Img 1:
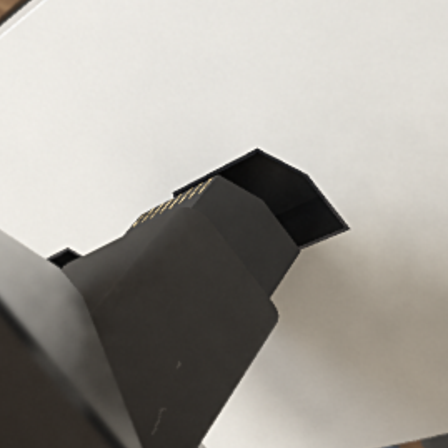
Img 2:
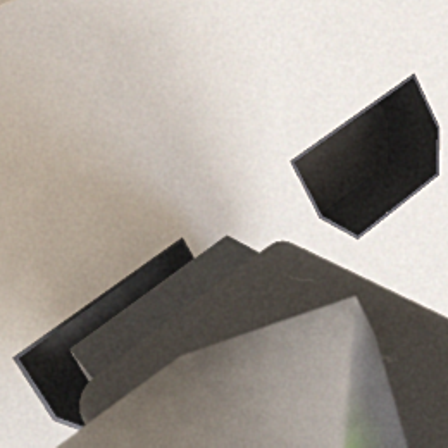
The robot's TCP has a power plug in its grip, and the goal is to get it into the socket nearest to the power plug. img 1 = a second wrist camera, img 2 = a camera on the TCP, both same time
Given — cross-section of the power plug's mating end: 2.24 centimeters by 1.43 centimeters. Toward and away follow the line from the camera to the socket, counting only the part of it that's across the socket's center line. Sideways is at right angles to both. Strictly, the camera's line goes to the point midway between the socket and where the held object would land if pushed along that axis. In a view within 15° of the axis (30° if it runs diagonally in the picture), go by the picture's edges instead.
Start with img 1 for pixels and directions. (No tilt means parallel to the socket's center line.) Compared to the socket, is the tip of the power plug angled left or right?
Right.
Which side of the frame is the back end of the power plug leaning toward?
Left
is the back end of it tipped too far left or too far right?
left
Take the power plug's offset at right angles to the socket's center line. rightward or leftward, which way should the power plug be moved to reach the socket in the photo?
rightward
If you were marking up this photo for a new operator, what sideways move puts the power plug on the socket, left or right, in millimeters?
Right, 3 mm
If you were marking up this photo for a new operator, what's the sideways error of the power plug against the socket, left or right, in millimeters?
Left, 3 mm
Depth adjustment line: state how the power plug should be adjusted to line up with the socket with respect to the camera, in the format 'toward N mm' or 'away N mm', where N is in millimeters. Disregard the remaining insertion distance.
toward 4 mm
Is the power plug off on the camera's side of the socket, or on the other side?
the other side
